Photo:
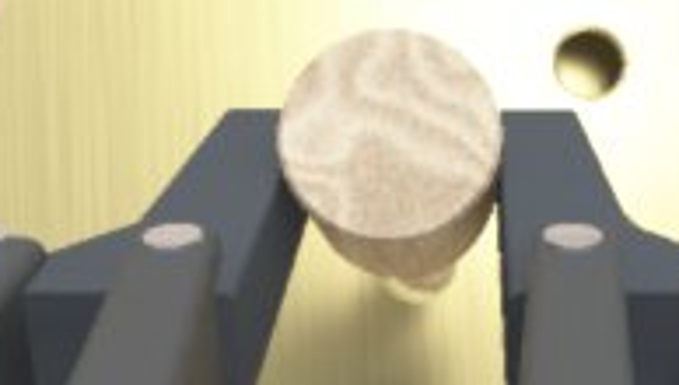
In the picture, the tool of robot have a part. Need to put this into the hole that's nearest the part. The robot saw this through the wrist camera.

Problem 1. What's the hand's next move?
Swing the part's tail end 5° right and 4° down in the image, pivoting on its tip. Shift the part 1.0 mm up in the image. Then push it straight in.
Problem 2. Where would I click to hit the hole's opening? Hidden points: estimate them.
(416, 261)
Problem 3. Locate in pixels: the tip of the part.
(421, 259)
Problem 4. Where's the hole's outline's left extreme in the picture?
(381, 260)
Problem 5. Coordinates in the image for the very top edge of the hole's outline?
(416, 226)
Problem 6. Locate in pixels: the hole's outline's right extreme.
(451, 261)
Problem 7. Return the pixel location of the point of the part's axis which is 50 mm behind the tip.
(404, 193)
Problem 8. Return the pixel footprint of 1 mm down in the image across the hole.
6.0
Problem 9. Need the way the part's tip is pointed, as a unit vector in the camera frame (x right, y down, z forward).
[0.00, 0.22, 0.98]
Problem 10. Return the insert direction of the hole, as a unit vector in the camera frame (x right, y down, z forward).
[-0.08, 0.14, 0.99]
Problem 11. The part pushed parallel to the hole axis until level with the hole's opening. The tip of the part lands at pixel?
(417, 266)
